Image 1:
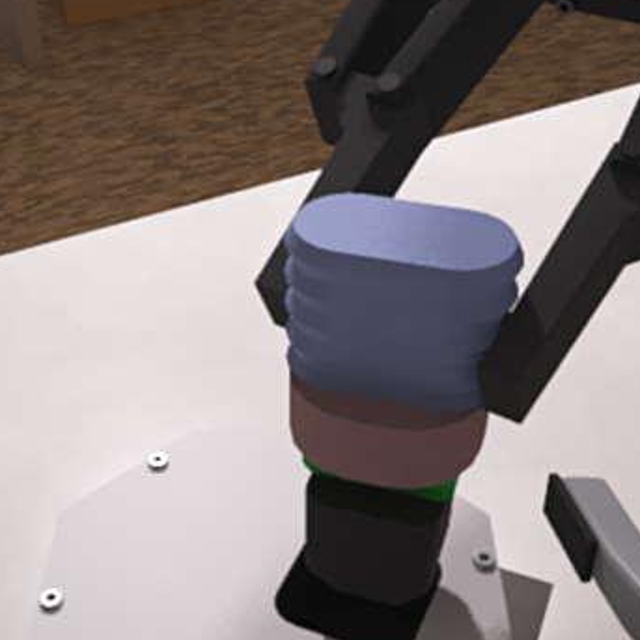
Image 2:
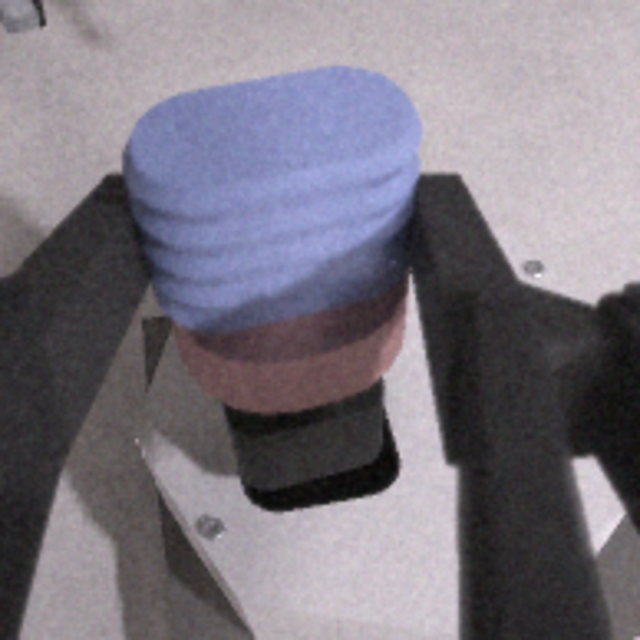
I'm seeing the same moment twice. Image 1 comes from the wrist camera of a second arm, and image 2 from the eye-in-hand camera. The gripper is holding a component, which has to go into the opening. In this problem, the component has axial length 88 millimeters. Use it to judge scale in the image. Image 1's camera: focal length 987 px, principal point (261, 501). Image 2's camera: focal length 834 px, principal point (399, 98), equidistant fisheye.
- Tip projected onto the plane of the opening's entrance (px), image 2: (302, 448)
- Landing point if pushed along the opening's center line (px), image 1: (375, 580)
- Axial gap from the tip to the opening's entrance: 4.2 mm
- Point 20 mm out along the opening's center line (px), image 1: (363, 526)

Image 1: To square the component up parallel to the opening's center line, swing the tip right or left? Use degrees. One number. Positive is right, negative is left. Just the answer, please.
0
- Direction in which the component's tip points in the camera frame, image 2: [-0.04, 0.78, 0.63]
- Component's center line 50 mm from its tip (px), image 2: (286, 298)

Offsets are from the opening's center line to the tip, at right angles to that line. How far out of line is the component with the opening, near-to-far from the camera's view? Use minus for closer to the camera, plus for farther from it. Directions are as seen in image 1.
+2.0 mm
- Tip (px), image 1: (376, 568)

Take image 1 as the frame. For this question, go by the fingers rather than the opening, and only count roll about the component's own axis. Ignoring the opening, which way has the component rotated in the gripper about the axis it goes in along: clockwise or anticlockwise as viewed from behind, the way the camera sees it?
anticlockwise

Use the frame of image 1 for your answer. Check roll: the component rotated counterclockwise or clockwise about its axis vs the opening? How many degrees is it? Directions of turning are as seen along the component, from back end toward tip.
Counterclockwise, 5°

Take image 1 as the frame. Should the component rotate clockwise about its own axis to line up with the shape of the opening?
Yes
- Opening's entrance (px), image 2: (312, 434)
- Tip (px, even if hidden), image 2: (301, 440)
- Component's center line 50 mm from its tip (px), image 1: (389, 402)
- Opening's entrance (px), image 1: (359, 585)
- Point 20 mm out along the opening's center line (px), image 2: (308, 388)

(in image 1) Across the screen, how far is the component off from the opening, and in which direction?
3.6 mm to the right
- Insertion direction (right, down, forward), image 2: [-0.04, 0.77, 0.63]
